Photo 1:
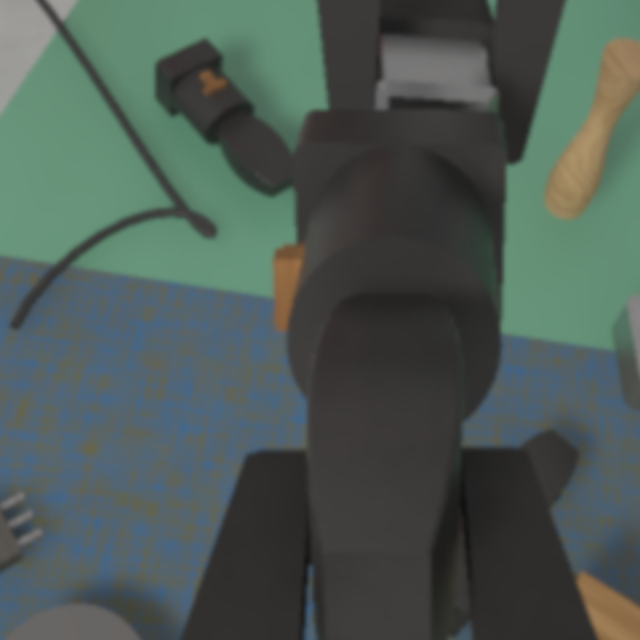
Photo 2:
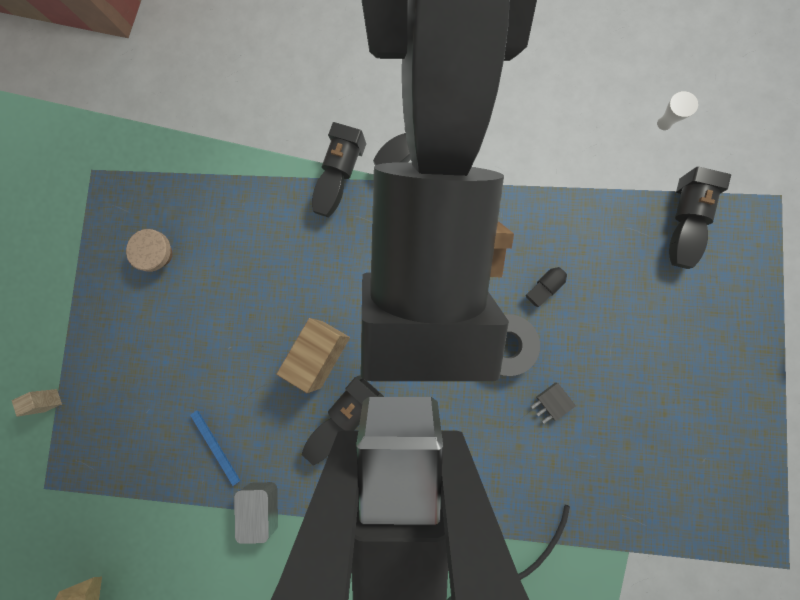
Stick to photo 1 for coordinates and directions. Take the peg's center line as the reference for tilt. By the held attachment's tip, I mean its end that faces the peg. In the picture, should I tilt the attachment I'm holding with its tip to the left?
Yes
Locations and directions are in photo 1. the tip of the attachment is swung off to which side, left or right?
right
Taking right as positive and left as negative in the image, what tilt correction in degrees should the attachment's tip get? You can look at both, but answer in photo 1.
-3°
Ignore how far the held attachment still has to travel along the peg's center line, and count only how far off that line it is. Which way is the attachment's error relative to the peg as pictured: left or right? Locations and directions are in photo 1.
Left
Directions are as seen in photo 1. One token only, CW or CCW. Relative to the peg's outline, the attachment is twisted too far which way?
CCW
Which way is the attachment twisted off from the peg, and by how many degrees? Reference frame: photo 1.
Counterclockwise, 5°
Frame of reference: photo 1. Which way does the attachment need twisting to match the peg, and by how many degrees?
Clockwise, 5°
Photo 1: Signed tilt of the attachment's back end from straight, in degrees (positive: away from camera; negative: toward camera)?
-2°
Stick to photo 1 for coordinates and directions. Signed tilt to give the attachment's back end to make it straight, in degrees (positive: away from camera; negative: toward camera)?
+2°
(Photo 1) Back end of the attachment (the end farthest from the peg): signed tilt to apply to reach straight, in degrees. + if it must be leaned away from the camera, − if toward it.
2°
